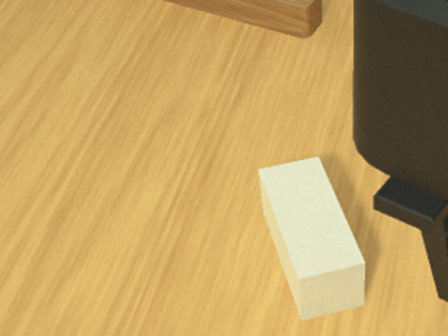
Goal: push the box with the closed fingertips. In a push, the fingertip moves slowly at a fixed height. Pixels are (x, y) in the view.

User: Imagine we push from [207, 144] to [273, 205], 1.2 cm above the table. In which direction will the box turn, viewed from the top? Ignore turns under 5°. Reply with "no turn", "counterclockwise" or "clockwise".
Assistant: no turn
